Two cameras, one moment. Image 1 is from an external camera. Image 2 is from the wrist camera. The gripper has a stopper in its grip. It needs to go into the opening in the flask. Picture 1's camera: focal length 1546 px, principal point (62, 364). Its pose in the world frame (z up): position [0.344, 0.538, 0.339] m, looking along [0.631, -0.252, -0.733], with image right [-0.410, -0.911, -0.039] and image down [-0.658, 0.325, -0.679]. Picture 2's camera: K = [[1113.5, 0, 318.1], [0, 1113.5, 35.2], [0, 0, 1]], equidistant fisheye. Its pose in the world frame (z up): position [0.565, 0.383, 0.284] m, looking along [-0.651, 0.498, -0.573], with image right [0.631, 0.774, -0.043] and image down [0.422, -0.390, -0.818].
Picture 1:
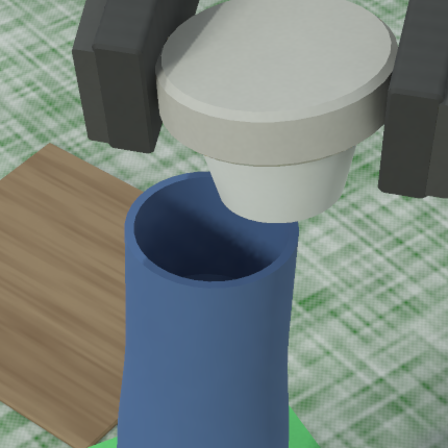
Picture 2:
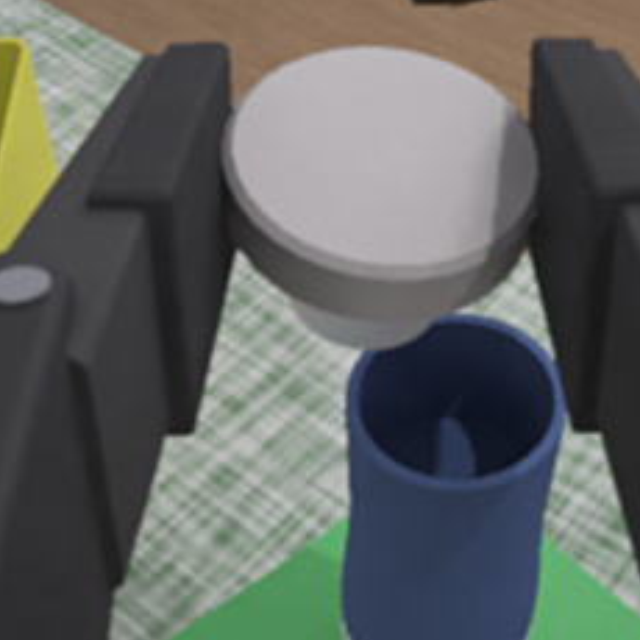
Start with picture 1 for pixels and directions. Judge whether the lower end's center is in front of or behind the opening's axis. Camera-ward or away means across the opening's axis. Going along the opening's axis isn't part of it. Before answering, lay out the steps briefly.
Picture 1: lower end at (281, 185), opening at (211, 227)
Picture 2: lower end at (363, 285), opening at (456, 396)
Let g be the gap along the axis, d the offset away from picture 1's camera, and s the offset to the right in picture 1
s ≈ 10.4 mm
In picture 1 it looks 6.7 mm out along the axis: 0.74 g + 0.67 d - 0.02 s = 6.7
In picture 2 it looks 12.4 mm out along the axis: 0.59 g - 0.77 d - 0.23 s = 12.4
Solving: g = 15.8 mm, d = -7.1 mm
Answer: In front
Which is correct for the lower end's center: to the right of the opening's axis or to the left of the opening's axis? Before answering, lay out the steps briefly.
Lower end at (281, 185), opening at (211, 227)
Gap along the axis ≈ 15.7 mm
Pushed straight in, it lands at (274, 261)
Its miss has a component of 65.4 px to the right
Scale that way ≈ 6.27 px/mm
Offset = 65.4 / 6.27 = 10.4 mm
Answer: Right
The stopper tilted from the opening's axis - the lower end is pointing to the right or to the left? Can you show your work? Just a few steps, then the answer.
Lower end at (281, 185)
20 mm back along its center line: (275, 71)
If it were straight, that would be at (290, 77)
The difference has a component of 14.8 px to the left
At about 7.09 px/mm, that's 14.8 / 7.09 = 2.1 mm
Its upper end leans asin(2.1 / 20) = 6° that way, so its lower end points to the right
Answer: Right
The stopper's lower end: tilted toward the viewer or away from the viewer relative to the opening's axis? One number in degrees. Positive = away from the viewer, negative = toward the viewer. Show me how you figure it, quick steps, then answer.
Lower end at (281, 185)
20 mm back along its center line: (275, 71)
If it were straight, that would be at (290, 77)
The difference has a component of 7.1 px away from the viewer
At about 4.26 px/mm, that's 7.1 / 4.26 = 1.7 mm
Its upper end leans asin(1.7 / 20) = 5° that way, so its lower end points toward the viewer
Answer: -5
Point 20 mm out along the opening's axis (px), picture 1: (215, 130)
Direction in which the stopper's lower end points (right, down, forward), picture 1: [0.13, 0.74, 0.66]
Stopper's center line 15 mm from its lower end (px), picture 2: (377, 201)
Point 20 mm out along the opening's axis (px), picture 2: (464, 292)
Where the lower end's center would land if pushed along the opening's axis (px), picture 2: (365, 366)
